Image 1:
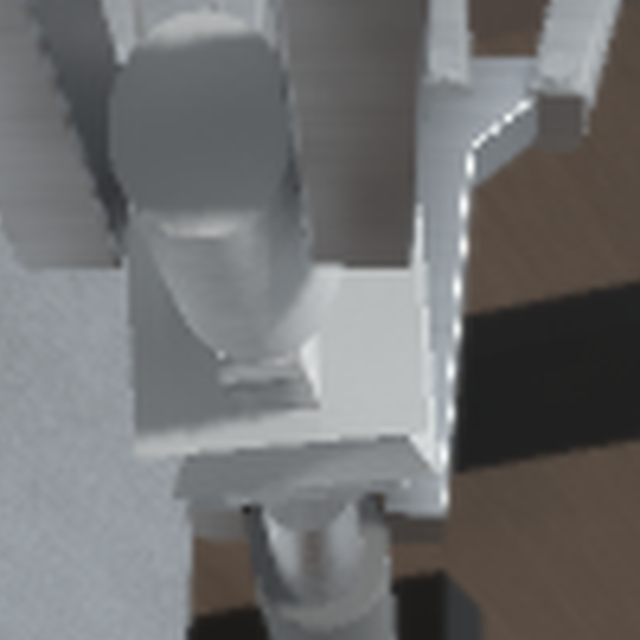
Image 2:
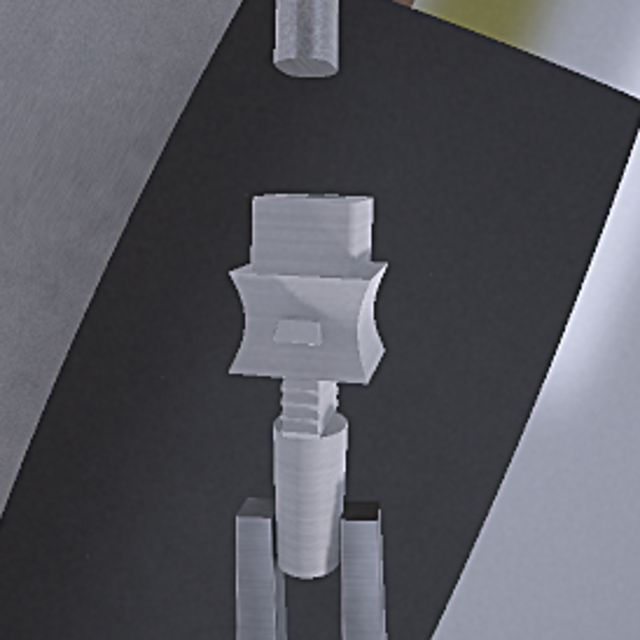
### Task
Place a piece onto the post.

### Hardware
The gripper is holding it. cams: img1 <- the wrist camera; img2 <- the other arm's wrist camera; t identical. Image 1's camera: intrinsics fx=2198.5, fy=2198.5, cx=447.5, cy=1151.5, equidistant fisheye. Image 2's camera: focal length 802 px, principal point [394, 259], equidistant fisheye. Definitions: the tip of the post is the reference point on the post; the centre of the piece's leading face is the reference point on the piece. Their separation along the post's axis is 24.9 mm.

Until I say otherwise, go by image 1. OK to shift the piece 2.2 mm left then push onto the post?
Not yet. Swing the piece's tail end 4 deg right and 5 deg to the far side, pivoting on its leading end. Twist it 3 deg counterclockwise, as seen from its tail end. Then make that move, and push it straight on.
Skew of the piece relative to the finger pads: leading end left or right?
right
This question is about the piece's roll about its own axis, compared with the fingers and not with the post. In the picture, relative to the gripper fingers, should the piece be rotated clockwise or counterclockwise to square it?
It should be rotated clockwise.
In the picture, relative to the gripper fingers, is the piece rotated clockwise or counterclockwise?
It's rotated counterclockwise.
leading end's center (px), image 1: [309, 383]
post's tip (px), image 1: [302, 462]
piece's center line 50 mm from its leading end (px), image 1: [245, 229]
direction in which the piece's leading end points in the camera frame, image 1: [0.04, -0.10, 0.99]
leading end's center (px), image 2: [316, 196]
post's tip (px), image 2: [306, 68]
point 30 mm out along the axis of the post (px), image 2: [305, 224]
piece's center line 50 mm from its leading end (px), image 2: [310, 451]
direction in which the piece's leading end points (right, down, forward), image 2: [0.04, -0.99, -0.11]
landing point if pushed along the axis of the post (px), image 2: [317, 67]
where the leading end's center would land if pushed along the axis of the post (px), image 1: [322, 460]
